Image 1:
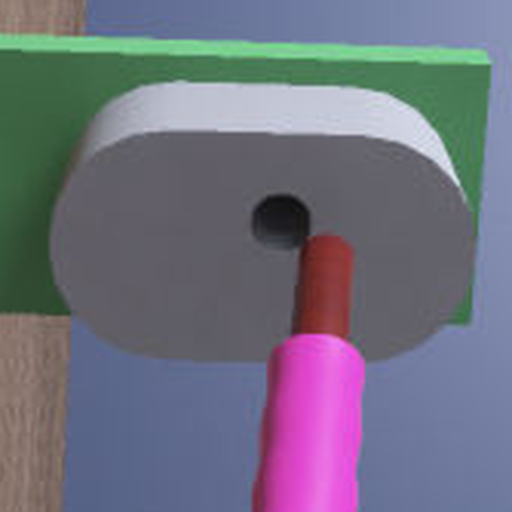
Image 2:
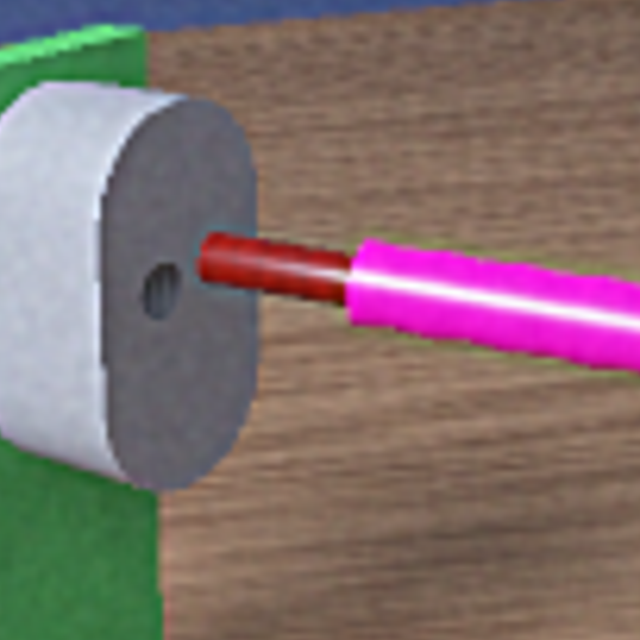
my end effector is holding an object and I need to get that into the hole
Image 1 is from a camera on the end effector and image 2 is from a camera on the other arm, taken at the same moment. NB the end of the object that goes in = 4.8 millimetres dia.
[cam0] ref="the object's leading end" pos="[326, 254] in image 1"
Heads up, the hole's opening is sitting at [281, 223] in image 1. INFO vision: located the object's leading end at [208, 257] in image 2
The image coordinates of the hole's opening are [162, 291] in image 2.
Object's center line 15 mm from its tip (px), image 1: [315, 372]
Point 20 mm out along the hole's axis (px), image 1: [287, 306]
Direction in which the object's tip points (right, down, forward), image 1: [0.07, -0.64, 0.77]
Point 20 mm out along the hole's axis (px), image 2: [330, 329]
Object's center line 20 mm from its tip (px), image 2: [420, 292]
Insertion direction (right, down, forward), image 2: [-0.64, -0.26, 0.72]
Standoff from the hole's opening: 4.9 mm
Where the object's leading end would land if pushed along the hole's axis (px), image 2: [169, 249]
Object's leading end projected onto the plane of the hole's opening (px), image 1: [323, 235]
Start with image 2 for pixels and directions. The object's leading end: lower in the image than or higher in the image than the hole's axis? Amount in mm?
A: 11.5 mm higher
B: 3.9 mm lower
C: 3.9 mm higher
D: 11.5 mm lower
C
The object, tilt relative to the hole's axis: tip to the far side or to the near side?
Near side
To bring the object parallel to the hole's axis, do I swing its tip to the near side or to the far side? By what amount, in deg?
20 degrees to the far side
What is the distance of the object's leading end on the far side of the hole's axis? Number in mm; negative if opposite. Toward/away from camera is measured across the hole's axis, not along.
-0.4
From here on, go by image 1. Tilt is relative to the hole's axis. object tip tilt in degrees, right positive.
8
